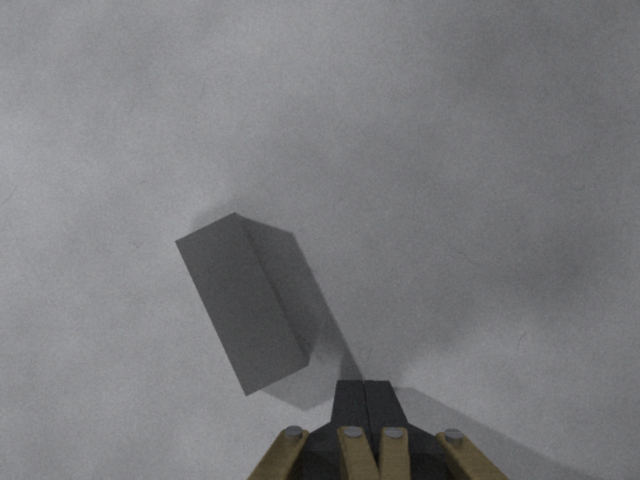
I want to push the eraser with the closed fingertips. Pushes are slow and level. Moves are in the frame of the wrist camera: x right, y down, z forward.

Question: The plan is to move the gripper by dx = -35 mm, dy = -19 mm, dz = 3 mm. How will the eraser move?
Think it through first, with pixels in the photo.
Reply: The push goes from [363, 397] to [262, 339].
In the photo, it goes mostly left.
The center of mass is at [244, 301].
The push's line passes below the center of mass.
Pushing left, below the center of mass, turns it clockwise.
Answer: It slides, and turns clockwise by about 15° (seen from above).
